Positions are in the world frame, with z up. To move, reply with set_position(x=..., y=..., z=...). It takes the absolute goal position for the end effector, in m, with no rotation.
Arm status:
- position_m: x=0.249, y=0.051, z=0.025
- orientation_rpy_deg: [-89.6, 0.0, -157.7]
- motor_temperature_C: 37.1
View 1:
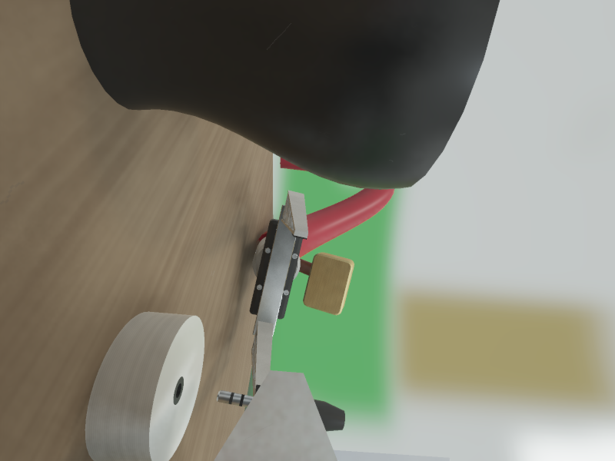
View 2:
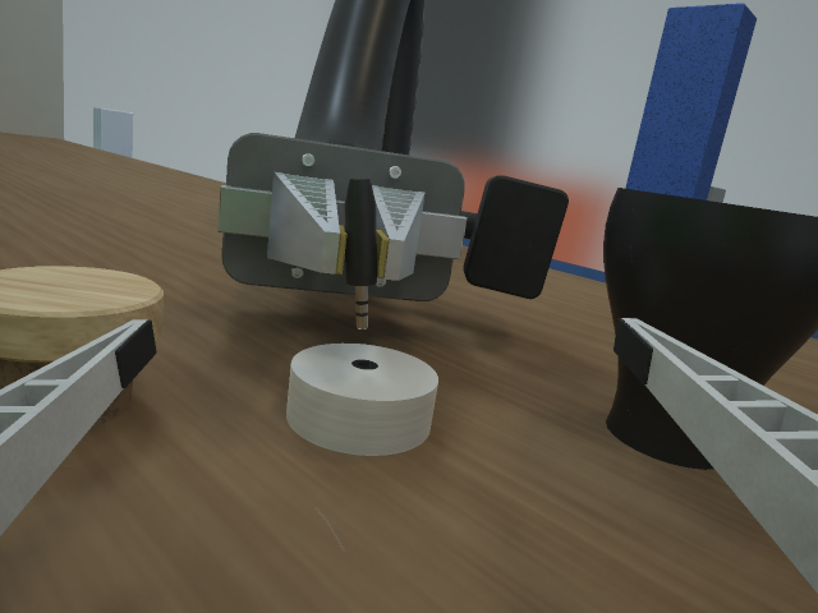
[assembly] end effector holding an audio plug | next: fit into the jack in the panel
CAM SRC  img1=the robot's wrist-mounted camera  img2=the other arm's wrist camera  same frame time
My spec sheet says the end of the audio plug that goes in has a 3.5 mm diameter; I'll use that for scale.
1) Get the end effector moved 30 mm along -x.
set_position(x=0.219, y=0.051, z=0.025)
